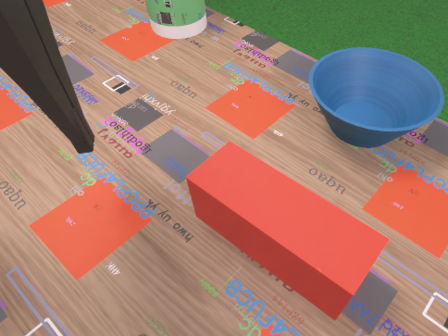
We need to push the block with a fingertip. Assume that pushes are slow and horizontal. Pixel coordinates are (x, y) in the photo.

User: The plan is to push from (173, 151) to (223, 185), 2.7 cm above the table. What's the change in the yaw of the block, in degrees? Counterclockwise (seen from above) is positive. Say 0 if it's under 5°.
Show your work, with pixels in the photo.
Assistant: In the photo, it goes mostly right.
The center of mass is at (279, 226).
The push's line passes through the center of mass.
Pushing right, through the center of mass, slides it with almost no turn.
Answer: 0
